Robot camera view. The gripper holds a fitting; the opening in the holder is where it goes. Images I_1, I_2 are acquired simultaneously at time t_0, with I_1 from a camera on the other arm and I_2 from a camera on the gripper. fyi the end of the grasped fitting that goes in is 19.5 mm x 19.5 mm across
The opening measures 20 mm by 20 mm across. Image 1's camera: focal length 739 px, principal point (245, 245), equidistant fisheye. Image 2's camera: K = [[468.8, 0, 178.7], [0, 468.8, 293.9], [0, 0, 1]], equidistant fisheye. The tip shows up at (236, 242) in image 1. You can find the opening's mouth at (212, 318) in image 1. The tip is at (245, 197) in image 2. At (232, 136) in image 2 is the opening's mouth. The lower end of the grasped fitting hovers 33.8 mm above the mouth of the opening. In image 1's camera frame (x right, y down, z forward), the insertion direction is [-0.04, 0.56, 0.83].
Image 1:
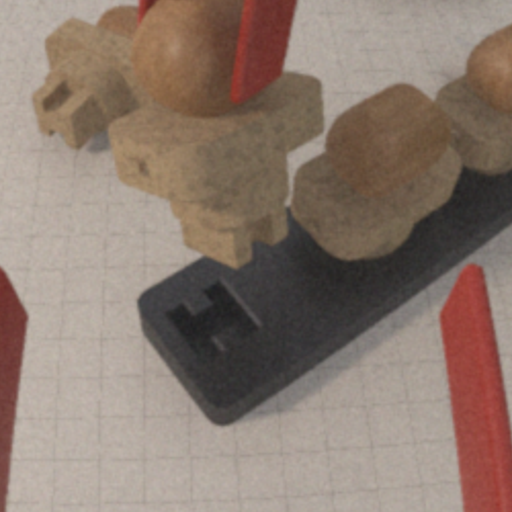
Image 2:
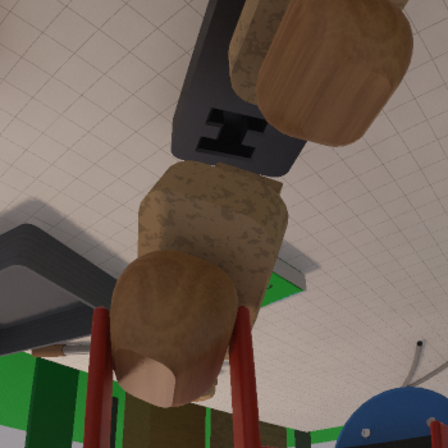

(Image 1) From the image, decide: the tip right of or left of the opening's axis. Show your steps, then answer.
Tip at (236, 242), opening at (212, 318)
Gap along the axis ≈ 33.8 mm
Pushed straight in, it lands at (233, 305)
Its miss has a component of 20.9 px right
Scale that way ≈ 3.32 px/mm
Offset = 20.9 / 3.32 = 6.3 mm
Answer: right

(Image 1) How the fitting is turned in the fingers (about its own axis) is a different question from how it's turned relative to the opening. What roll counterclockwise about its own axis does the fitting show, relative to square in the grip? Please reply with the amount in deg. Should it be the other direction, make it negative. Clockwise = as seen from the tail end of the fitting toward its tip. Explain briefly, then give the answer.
Across its tip, its midline runs from (211, 257) to (259, 227)
Square in the fingers, that would run from (213, 258) to (257, 226)
So it's rolled about 4° clockwise
Answer: -4

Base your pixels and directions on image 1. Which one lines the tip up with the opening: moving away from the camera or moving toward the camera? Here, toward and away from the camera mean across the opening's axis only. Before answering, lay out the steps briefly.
Image 1: tip at (236, 242), opening at (212, 318)
Image 2: tip at (245, 197), opening at (232, 136)
Let g be the gap along the axis, d the offset away from image 1's camera, and s the offset to the right in image 1
s ≈ 6.3 mm
In image 1 it looks 20.0 mm out along the axis: 0.48 g + 0.88 d - 0.03 s = 20.0
In image 2 it looks 18.1 mm out along the axis: 0.69 g - 0.6 d - 0.4 s = 18.1
Solving: g = 33.8 mm, d = 4.5 mm
Answer: toward

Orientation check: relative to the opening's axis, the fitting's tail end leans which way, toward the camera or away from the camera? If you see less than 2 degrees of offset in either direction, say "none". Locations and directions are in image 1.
away

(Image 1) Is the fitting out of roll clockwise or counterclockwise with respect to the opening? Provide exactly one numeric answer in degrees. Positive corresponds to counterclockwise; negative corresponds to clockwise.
11

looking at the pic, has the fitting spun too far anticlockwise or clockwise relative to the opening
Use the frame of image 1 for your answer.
anticlockwise

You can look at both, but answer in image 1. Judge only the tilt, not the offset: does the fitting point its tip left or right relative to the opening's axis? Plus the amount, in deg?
right, 8 degrees
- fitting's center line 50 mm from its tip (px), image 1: (212, 60)
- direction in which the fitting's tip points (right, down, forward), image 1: [0.10, 0.85, 0.52]
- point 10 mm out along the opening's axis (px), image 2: (234, 156)
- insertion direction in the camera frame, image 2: [0.03, -0.89, 0.45]
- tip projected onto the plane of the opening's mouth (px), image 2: (240, 121)

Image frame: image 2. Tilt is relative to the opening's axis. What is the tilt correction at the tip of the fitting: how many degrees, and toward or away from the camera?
17° toward the camera

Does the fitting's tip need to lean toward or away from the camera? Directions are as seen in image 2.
It needs to lean toward the camera.
